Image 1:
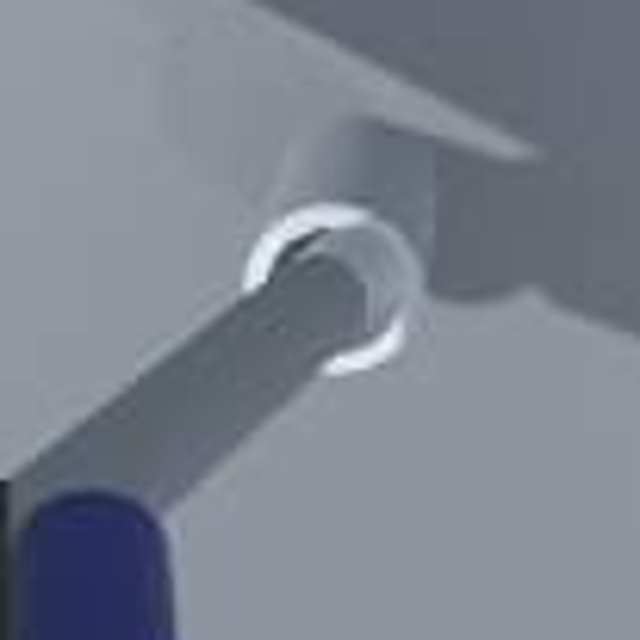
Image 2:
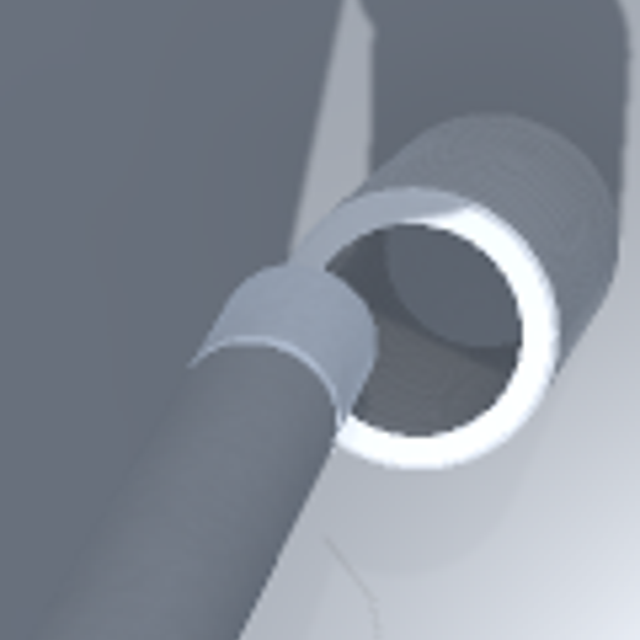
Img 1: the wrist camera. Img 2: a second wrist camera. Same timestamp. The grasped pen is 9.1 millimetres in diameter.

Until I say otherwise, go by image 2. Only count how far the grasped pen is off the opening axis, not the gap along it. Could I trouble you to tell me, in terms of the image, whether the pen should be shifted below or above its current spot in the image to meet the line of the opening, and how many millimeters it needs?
Below, 1.5 mm

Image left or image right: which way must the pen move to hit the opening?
Image right

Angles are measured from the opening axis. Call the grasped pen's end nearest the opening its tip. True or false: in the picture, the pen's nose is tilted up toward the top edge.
True

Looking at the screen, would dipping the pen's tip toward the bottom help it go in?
Yes

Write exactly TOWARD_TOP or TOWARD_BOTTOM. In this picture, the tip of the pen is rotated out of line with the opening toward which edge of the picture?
TOWARD_TOP

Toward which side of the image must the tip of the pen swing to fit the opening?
Left
